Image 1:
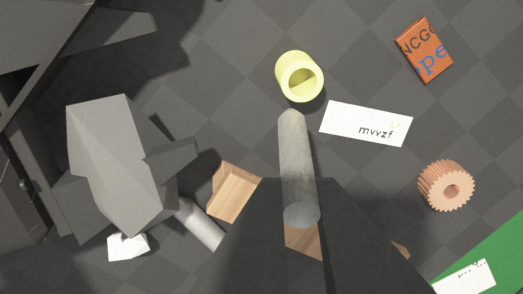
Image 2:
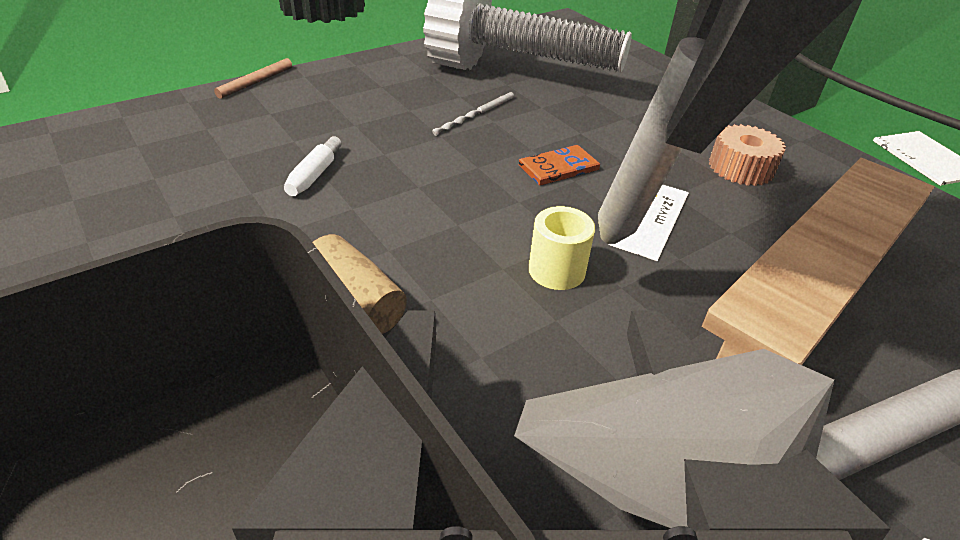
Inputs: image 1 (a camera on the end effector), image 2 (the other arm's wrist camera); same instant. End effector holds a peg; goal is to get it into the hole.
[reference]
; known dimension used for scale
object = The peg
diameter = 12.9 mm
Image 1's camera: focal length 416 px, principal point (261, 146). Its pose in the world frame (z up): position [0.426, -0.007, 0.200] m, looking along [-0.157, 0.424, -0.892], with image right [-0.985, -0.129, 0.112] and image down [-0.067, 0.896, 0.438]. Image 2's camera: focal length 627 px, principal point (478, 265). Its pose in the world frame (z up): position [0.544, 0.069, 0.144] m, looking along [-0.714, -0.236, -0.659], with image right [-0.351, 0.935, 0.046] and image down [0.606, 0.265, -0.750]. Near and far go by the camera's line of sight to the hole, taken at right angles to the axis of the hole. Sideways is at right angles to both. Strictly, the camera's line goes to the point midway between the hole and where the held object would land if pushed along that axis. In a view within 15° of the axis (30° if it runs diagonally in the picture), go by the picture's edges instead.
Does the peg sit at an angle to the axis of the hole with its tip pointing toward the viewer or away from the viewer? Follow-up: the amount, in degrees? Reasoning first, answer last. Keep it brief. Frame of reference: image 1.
Tip at (290, 113)
50 mm back along its center line: (298, 184)
If it were straight, that would be at (314, 164)
The difference has a component of 11.0 px away from the viewer
At about 2.34 px/mm, that's 11.0 / 2.34 = 4.7 mm
Its rear end leans asin(4.7 / 50) = 5° that way, so its tip points toward the viewer
=> Toward, 5 degrees
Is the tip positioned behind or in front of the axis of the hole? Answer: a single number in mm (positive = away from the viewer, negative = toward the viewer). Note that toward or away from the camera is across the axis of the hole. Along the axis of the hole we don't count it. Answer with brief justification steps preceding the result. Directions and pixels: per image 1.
Image 1: tip at (290, 113), hole at (302, 82)
Image 2: tip at (609, 237), hole at (565, 223)
Let g be the gap along the axis, d the offset away from image 1's camera, and s the offset to the right in image 1
s ≈ -11.8 mm
In image 1 it looks 9.0 mm out along the axis: 0.36 g + 0.93 d + 0.08 s = 9.0
In image 2 it looks -2.1 mm out along the axis: 0.8 g + 0.28 d + 0.53 s = -2.1
Solving: g = 1.7 mm, d = 10.0 mm
=> 10.0
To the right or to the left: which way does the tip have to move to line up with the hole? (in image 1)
Right
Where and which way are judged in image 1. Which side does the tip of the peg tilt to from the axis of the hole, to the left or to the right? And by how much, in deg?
Right, 10 degrees
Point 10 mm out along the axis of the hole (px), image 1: (307, 89)
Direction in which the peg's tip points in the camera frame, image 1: [0.00, -0.59, 0.81]
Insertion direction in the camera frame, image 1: [-0.11, -0.44, 0.89]
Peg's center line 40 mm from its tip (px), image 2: (660, 137)
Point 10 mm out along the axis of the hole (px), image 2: (569, 198)
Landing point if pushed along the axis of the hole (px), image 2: (608, 241)
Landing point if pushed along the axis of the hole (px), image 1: (290, 112)
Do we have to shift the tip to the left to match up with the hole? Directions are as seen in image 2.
Yes
